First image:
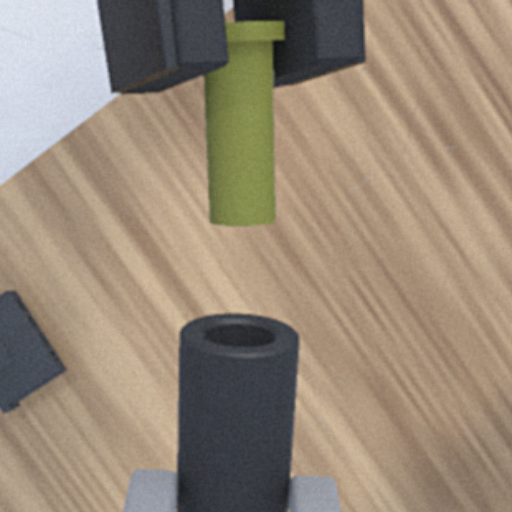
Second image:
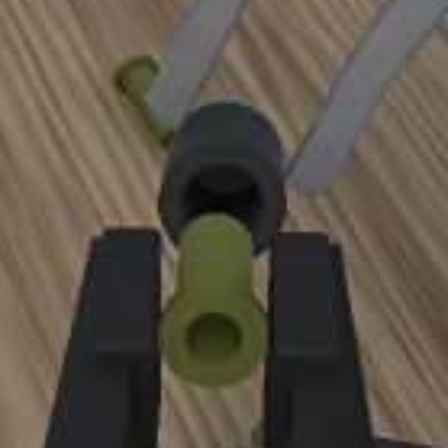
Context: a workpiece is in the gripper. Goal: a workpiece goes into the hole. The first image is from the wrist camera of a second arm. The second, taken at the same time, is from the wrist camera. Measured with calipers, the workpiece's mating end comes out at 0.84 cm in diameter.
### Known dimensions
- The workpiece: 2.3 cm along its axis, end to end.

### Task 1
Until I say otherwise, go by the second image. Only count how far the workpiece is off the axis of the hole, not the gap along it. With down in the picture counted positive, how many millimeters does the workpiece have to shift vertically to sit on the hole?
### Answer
-1.3 mm
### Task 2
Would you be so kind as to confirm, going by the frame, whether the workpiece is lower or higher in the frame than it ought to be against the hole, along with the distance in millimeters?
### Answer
Lower, 1.3 mm
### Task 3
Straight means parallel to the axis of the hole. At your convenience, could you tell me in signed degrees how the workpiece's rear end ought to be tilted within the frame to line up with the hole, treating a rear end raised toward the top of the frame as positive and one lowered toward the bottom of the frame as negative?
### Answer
+8°
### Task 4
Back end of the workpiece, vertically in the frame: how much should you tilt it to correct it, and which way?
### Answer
8°, up
